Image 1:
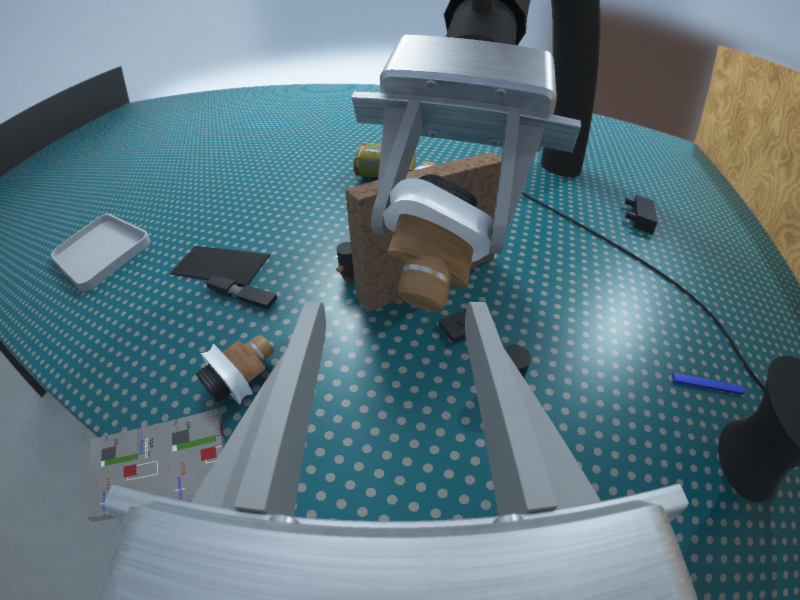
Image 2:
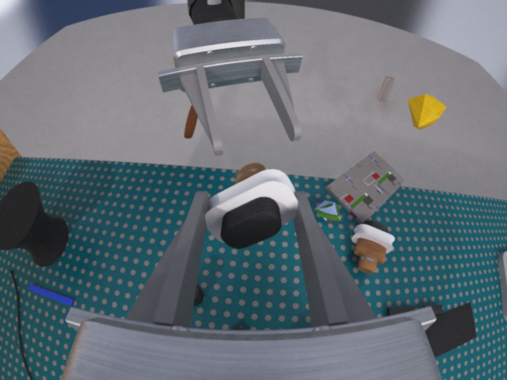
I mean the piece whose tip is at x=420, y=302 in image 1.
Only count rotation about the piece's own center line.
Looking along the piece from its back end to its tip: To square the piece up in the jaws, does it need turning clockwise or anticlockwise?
clockwise
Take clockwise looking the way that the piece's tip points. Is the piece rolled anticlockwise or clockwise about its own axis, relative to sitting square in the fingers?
anticlockwise
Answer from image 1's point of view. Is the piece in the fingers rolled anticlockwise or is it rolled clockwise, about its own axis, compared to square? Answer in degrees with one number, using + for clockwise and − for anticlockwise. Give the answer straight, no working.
31
